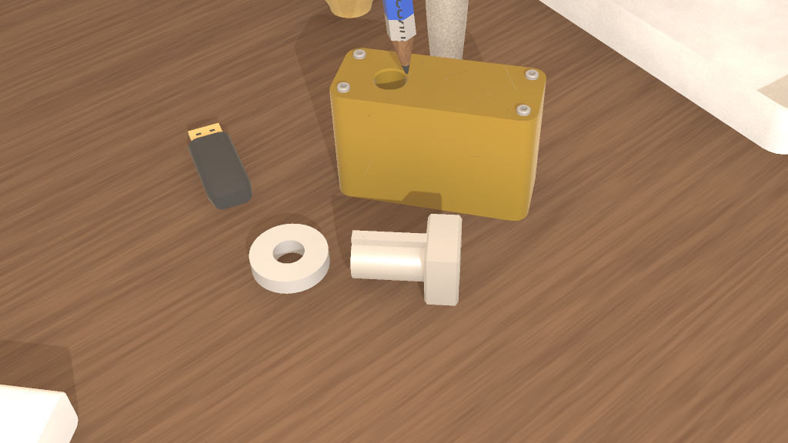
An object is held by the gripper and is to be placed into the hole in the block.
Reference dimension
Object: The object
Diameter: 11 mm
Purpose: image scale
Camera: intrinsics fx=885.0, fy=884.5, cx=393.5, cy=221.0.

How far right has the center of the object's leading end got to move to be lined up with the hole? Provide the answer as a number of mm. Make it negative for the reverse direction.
-6.3

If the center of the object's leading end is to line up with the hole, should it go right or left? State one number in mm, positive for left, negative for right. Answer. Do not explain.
+6.3

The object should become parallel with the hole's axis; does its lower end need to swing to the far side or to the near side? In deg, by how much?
Far side, 1.7°

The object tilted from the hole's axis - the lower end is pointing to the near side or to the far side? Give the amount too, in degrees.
Near side, 1.7°

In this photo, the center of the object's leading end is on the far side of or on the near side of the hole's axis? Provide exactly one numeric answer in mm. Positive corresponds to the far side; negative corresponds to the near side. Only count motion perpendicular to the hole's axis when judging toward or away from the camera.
-2.3

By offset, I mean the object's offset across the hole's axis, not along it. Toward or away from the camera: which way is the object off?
Toward the camera
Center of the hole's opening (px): (390, 78)
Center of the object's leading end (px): (406, 73)
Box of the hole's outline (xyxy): [374, 69, 406, 88]
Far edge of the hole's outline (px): (390, 69)
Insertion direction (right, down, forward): [0.03, 0.71, 0.71]
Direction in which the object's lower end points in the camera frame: [0.12, 0.72, 0.68]
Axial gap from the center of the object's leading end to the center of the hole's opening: 4.0 mm
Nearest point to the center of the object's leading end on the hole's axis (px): (390, 70)
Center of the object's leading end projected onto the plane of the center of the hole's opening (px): (406, 81)
